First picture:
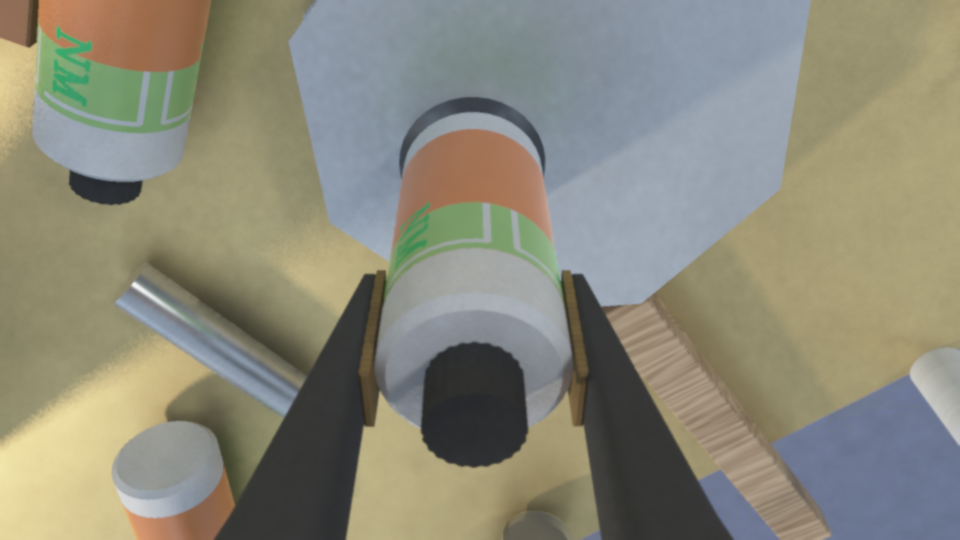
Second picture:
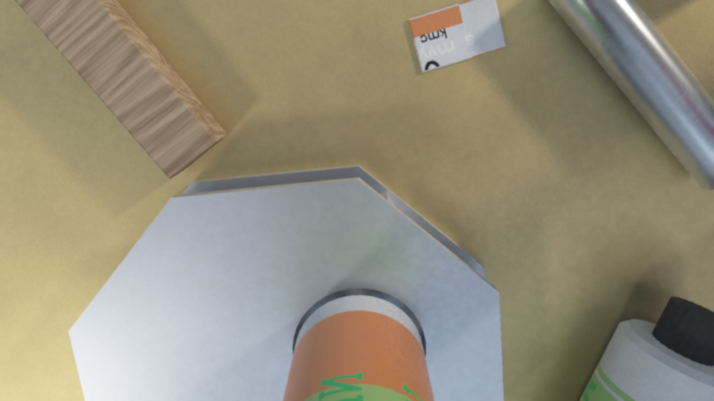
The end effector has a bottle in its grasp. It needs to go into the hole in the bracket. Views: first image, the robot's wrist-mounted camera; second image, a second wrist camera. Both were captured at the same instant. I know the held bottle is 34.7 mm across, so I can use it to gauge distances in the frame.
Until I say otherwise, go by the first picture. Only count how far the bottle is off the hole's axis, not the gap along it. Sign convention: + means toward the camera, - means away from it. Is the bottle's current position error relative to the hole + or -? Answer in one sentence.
The error is -.
